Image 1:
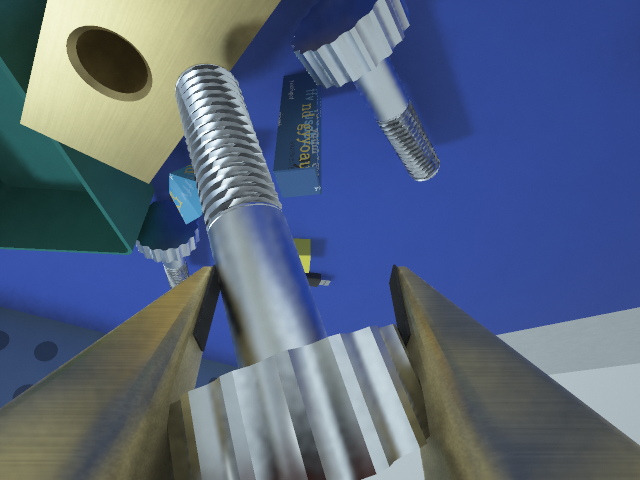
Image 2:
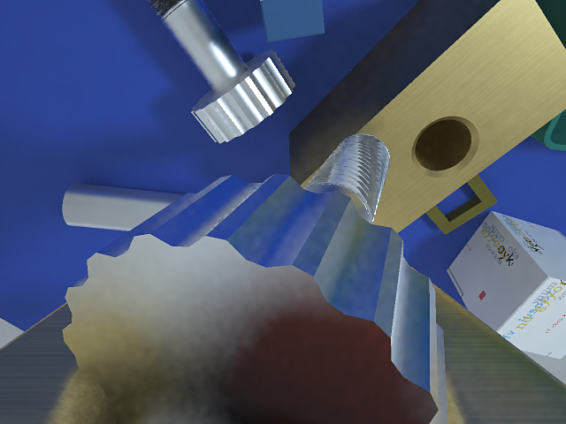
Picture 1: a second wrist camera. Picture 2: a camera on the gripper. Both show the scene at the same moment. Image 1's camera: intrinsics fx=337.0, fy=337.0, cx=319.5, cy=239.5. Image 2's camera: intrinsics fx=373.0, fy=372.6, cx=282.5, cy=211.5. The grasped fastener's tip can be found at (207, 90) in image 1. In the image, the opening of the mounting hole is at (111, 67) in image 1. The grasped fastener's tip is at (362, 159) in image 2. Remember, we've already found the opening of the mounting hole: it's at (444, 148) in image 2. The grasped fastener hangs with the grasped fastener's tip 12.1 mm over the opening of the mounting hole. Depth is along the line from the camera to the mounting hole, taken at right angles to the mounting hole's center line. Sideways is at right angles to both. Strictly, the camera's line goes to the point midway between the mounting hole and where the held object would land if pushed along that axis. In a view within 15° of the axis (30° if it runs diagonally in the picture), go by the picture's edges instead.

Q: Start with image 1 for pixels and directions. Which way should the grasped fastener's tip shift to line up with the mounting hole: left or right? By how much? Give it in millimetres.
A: 26.5 mm left

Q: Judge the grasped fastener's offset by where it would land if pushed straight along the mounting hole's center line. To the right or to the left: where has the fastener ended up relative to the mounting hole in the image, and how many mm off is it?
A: To the right, 26.5 mm

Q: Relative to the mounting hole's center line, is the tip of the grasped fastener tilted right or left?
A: Left

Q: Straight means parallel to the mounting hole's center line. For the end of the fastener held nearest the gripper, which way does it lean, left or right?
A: right

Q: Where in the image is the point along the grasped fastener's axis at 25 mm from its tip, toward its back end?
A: (224, 147)

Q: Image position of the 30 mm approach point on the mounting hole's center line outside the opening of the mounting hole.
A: (74, 123)

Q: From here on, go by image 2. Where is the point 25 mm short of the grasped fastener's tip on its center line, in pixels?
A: (350, 182)

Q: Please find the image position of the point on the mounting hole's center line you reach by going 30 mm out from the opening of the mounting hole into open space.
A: (478, 185)

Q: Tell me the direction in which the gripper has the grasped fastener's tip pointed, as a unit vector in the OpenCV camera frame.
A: [0.33, -0.40, 0.85]

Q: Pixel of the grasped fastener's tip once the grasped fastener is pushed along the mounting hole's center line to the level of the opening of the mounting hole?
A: (356, 146)

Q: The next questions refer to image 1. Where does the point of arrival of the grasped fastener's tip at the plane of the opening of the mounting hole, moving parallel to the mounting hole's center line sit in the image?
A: (214, 69)

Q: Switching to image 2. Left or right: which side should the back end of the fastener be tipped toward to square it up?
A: Right

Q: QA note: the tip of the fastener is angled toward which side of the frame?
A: Right

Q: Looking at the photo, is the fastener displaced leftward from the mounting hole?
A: Yes
